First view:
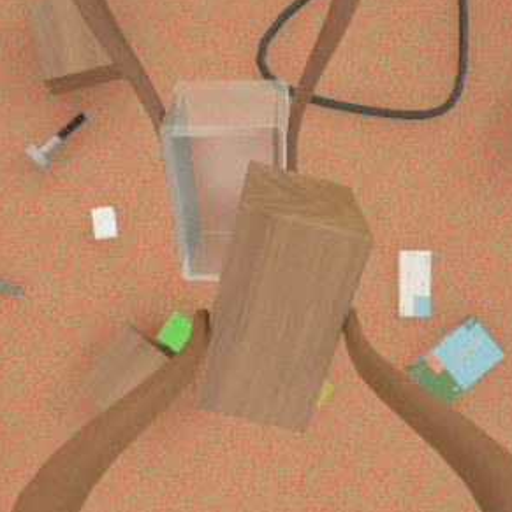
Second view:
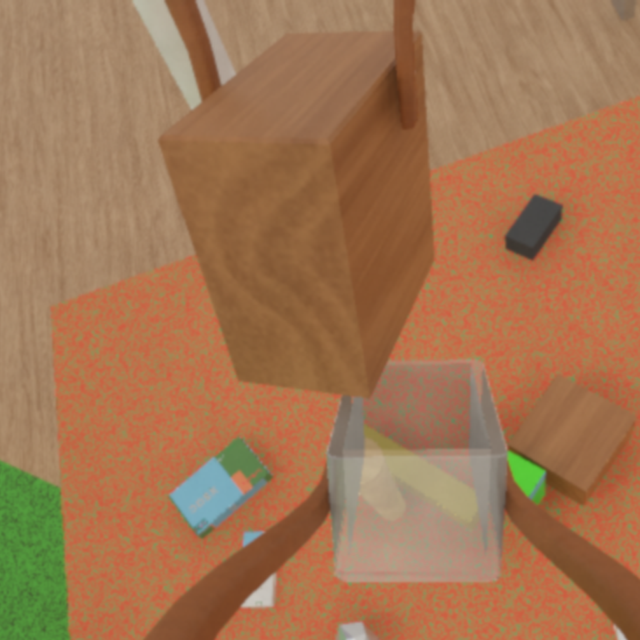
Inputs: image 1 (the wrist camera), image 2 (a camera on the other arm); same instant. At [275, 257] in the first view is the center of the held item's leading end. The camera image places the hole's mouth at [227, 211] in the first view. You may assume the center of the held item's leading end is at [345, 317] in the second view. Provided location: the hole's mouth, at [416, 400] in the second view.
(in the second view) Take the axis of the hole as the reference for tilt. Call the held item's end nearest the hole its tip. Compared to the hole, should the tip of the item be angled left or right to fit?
Left.
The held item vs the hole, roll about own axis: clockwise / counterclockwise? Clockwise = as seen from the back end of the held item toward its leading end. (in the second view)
clockwise
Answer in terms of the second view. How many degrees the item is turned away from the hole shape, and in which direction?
16.3° clockwise
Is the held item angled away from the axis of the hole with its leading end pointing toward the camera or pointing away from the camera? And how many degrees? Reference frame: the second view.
away, 19.9 degrees
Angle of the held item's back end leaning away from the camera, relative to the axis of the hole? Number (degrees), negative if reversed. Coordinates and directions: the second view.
-19.9
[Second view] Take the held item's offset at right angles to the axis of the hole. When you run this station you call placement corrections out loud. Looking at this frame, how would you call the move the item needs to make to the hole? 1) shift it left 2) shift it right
2
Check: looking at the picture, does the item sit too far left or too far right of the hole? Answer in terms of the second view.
Too far left
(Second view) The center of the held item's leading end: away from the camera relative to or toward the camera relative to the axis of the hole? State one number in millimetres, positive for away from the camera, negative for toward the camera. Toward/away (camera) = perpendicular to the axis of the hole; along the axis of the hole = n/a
+4
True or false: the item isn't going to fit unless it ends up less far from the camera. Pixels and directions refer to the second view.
True
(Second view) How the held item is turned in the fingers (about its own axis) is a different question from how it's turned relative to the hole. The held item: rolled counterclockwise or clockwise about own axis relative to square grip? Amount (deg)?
clockwise, 16.3 degrees
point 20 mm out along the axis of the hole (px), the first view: [221, 246]
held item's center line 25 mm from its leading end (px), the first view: [276, 284]
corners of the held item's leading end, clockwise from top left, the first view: [251, 162], [347, 187], [297, 342], [209, 321]
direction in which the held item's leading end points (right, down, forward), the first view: [0.03, -0.40, 0.91]
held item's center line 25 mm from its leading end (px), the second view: [328, 224]
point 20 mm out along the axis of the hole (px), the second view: [415, 324]
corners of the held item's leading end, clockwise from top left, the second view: [326, 254], [432, 262], [368, 398], [242, 381]
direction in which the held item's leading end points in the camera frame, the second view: [0.10, 0.70, 0.71]
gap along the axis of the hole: 21 mm
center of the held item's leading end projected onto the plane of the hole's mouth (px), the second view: [349, 396]
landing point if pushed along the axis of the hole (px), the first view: [278, 219]
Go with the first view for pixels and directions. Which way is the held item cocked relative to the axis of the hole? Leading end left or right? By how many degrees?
left, 0.6 degrees
